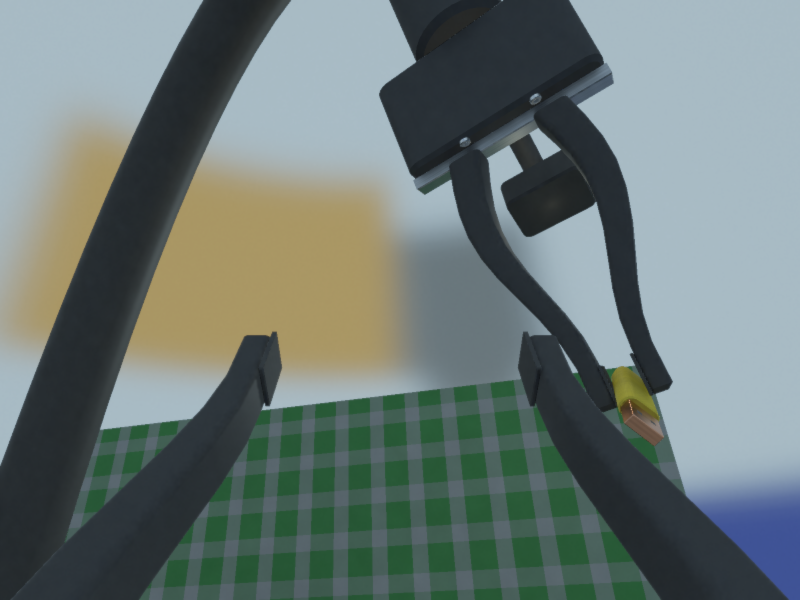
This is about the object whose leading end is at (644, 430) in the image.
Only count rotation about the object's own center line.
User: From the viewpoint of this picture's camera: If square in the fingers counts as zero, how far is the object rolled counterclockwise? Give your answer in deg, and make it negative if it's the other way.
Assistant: 25.6

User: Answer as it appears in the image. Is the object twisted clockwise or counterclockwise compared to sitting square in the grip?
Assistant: Counterclockwise

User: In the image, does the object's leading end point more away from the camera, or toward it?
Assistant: Toward
